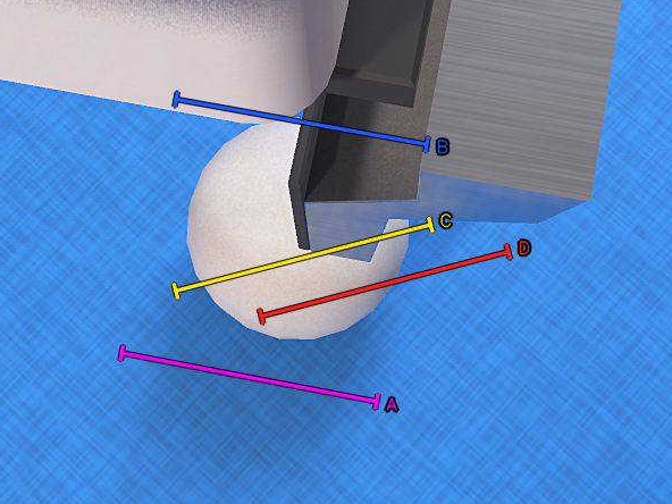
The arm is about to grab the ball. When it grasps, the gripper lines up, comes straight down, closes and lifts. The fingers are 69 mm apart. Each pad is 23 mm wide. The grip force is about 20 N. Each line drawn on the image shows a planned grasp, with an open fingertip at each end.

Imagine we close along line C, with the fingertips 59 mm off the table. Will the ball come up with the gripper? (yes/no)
no
